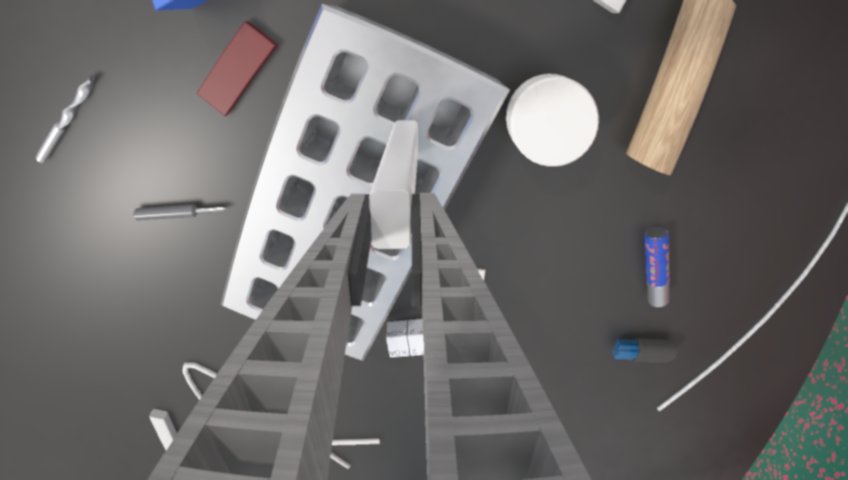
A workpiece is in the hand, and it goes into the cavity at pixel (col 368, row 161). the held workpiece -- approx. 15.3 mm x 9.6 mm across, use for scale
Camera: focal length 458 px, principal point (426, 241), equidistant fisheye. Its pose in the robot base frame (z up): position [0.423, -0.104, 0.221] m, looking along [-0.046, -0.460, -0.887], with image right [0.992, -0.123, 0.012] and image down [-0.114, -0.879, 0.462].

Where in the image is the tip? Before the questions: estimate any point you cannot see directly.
(406, 138)

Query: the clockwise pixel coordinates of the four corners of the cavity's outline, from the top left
(363, 136), (391, 148), (374, 186), (346, 174)

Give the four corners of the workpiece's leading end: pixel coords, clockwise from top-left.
(394, 120), (417, 120), (417, 156), (394, 156)

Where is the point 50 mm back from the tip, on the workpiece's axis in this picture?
(399, 174)

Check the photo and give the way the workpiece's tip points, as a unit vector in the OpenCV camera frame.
[0.00, -0.44, 0.90]

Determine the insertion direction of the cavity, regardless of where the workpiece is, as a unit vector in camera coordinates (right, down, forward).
[-0.01, -0.46, 0.89]

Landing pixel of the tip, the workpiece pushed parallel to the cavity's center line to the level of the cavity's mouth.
(406, 137)

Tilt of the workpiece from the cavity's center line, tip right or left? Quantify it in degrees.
Right, 1 degree

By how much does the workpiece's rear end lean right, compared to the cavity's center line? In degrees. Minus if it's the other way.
-1

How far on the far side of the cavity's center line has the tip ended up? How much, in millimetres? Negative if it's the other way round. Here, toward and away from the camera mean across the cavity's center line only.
-14

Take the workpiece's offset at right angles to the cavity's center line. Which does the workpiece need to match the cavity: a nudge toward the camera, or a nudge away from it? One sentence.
It needs a nudge away from the camera.

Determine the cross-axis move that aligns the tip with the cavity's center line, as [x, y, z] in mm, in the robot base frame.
[-17.3, -8.3, 0.0]

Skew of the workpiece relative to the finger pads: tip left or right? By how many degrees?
Right, 2 degrees

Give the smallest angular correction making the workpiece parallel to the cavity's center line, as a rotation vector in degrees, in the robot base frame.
[2, 1, 0]

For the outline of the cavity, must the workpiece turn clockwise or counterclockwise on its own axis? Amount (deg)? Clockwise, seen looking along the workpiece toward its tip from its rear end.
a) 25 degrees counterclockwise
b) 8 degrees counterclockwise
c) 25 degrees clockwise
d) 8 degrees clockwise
c

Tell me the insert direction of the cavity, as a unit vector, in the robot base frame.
[0.00, 0.00, -1.00]

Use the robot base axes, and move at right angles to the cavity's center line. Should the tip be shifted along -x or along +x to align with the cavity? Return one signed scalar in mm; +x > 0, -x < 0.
-17

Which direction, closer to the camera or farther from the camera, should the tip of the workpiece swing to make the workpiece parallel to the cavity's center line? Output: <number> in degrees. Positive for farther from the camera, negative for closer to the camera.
-1

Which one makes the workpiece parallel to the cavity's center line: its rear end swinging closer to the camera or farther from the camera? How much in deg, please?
Farther, 1 degree

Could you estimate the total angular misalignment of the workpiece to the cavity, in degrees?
2 degrees
